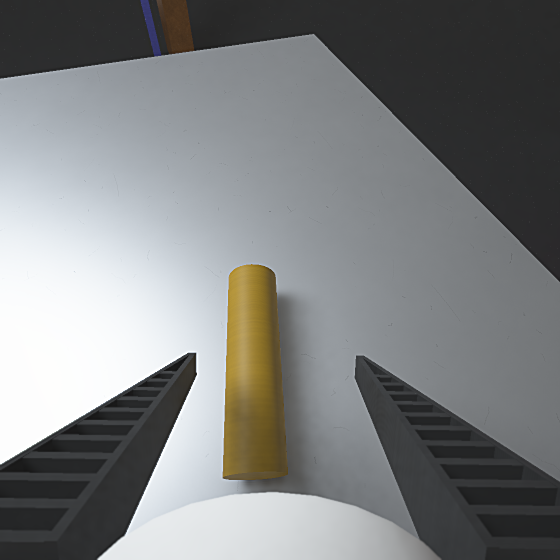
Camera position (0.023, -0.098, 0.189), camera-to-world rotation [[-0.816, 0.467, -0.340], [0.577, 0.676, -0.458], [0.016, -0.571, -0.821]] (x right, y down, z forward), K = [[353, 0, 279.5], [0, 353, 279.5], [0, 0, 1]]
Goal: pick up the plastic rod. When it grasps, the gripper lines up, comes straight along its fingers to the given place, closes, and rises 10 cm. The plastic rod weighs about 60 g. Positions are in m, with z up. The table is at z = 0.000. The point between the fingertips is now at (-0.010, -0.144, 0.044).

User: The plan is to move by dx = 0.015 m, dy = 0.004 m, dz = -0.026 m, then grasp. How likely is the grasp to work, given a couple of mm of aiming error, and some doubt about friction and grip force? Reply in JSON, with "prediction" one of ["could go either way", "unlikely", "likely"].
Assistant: {"prediction": "likely"}
